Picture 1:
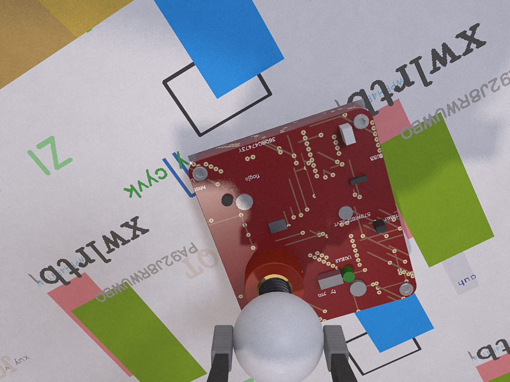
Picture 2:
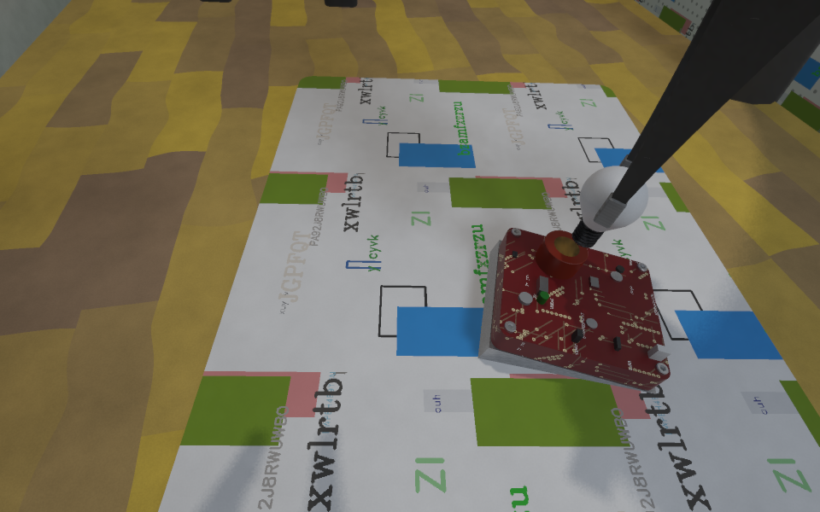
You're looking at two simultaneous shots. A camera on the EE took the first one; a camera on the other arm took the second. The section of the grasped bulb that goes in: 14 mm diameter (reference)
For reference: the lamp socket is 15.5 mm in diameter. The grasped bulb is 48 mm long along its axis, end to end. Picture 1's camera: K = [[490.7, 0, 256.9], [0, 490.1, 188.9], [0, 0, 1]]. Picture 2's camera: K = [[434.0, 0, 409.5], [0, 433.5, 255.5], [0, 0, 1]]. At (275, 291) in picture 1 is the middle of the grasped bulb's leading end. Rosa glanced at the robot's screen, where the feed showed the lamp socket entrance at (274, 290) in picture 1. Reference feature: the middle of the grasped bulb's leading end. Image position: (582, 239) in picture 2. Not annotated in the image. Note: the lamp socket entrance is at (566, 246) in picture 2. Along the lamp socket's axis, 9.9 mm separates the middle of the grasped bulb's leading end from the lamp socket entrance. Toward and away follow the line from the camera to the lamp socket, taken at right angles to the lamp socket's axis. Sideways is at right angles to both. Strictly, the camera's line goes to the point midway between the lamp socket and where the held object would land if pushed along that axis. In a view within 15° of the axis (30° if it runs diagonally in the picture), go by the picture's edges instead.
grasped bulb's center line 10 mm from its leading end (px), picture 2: (591, 227)
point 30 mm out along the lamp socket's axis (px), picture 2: (591, 210)
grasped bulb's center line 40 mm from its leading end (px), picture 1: (279, 351)
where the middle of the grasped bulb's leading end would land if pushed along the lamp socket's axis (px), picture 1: (274, 279)
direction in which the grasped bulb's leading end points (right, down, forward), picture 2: [-0.17, 0.63, 0.76]
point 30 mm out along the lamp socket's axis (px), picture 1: (277, 330)
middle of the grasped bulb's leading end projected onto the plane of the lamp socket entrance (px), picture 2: (574, 250)
